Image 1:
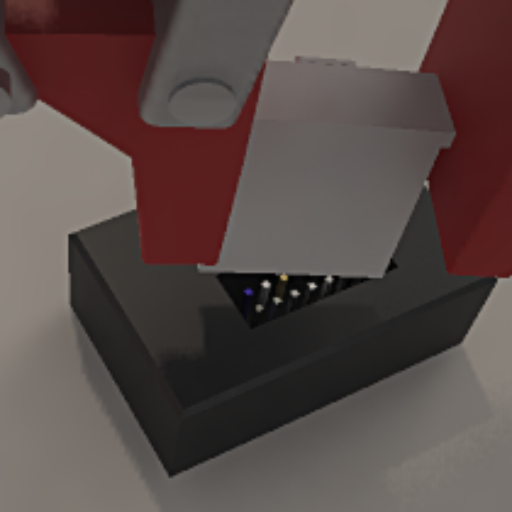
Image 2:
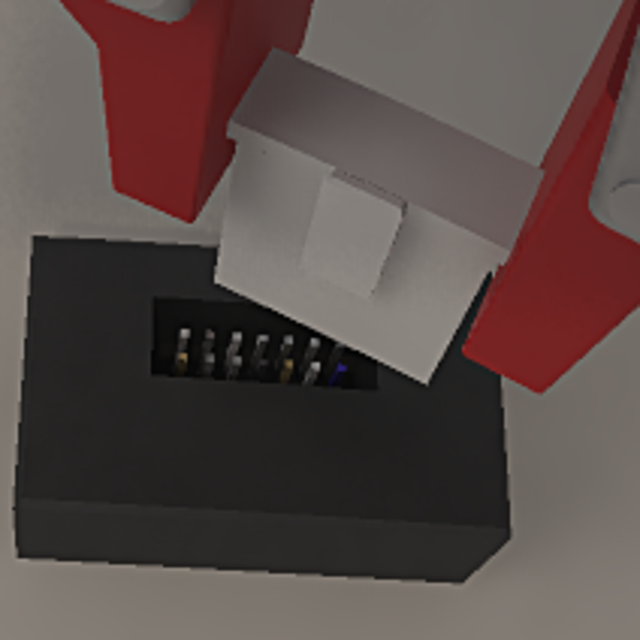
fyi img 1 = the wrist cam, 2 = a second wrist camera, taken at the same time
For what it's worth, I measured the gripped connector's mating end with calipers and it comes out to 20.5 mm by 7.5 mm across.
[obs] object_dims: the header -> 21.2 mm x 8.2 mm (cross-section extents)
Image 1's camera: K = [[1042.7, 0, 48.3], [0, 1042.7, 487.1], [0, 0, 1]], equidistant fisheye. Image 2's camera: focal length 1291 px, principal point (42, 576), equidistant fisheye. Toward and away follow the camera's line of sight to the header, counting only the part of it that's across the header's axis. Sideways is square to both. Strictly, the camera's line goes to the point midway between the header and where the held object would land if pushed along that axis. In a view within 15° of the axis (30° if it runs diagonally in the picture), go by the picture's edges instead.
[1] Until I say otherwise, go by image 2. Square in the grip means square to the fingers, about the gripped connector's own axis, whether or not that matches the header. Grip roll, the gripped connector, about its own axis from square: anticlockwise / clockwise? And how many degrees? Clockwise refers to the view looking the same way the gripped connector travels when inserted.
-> 0°

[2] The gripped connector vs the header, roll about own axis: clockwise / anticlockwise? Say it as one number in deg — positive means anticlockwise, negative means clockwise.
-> -25

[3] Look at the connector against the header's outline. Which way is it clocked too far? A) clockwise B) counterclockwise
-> A

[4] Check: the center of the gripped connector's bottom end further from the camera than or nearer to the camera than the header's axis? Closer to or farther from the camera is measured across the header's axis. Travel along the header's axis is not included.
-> further

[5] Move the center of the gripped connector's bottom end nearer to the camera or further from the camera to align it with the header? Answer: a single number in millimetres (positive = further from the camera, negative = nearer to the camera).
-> -2

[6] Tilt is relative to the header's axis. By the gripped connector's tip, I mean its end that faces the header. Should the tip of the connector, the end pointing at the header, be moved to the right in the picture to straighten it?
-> No
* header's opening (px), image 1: (309, 270)
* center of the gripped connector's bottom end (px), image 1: (287, 248)
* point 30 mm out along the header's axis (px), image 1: (362, 92)
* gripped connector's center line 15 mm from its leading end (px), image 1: (316, 157)
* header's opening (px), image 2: (265, 343)
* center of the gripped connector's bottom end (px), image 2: (336, 300)
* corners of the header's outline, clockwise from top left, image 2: (153, 296), (374, 313), (378, 391), (150, 375)
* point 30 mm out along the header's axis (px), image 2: (327, 162)
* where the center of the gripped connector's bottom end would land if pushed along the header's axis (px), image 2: (318, 341)
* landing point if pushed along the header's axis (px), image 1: (276, 289)
